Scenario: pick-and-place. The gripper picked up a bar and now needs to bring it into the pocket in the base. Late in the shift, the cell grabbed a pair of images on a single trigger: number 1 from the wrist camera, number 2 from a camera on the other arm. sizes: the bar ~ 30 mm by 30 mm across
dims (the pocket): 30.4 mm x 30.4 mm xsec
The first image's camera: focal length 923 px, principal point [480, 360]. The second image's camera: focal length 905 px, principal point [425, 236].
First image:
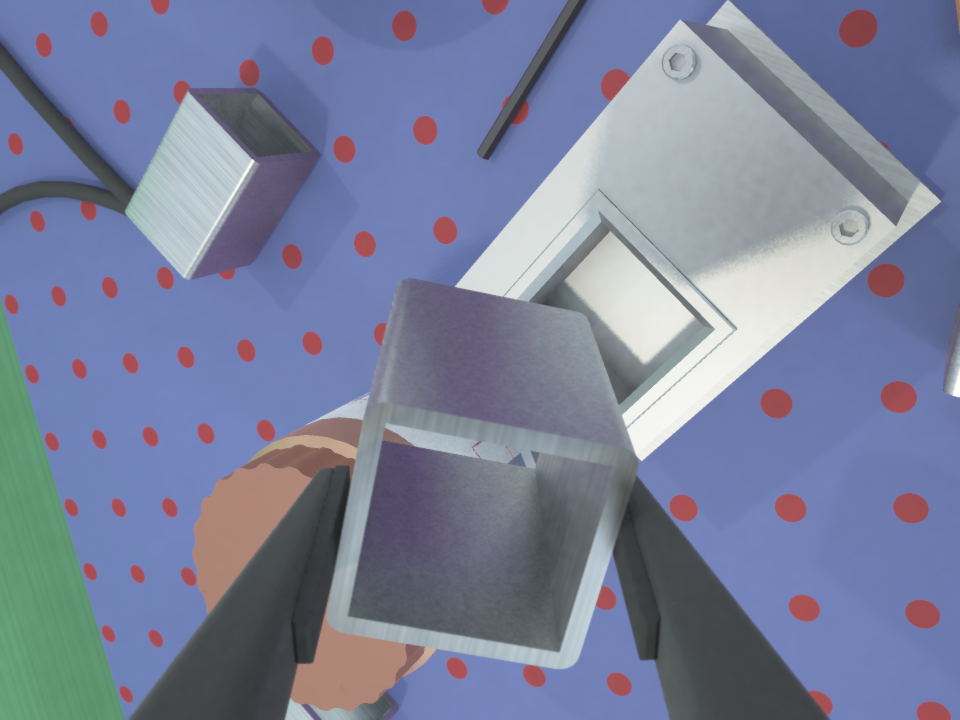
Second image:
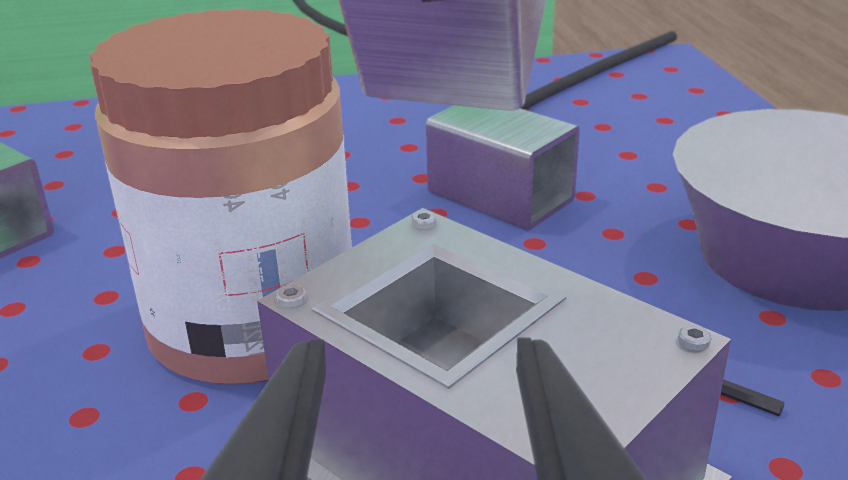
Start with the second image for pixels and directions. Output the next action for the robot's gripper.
Tilt the bar's back end 5° to the right and 27° further from the camera, pivoting on its tip. Twist it 28° clockwise, as seen from its back end. Move the bar 4.0 mm to the left. Then guide it straight in.
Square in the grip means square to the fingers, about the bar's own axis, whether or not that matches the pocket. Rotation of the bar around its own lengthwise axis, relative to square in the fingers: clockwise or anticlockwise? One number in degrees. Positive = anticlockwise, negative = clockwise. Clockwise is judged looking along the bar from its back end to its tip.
-12
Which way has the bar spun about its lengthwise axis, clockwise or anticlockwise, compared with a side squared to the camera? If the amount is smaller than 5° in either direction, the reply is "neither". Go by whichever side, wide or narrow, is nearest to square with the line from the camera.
Clockwise
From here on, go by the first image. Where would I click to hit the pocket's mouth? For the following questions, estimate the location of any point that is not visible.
[601, 323]
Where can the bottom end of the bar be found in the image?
[475, 384]
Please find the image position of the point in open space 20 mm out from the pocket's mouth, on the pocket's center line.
[566, 346]
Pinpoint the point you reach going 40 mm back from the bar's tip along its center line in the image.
[477, 520]
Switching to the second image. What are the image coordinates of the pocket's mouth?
[439, 300]
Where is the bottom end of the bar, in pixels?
[456, 41]
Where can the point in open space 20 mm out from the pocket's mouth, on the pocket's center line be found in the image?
[438, 223]
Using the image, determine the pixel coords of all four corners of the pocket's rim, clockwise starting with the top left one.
[342, 305], [433, 249], [535, 296], [446, 362]
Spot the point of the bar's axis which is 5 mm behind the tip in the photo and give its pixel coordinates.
[453, 22]
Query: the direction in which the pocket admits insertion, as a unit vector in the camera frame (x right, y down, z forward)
[0.02, 0.86, 0.52]
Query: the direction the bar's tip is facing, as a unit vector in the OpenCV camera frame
[0.12, 0.52, 0.85]
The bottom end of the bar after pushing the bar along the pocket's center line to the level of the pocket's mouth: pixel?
[457, 302]
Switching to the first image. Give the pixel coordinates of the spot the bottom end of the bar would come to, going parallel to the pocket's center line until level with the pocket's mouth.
[603, 305]
